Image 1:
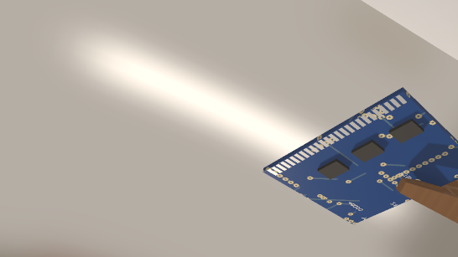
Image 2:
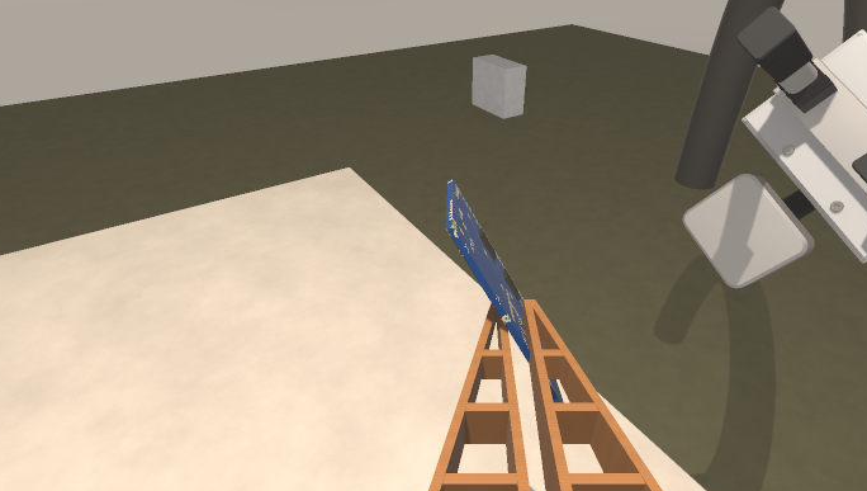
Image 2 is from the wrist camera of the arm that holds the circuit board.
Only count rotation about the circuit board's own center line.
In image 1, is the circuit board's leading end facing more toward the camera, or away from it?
toward

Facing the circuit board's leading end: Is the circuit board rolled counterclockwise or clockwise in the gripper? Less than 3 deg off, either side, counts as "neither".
clockwise
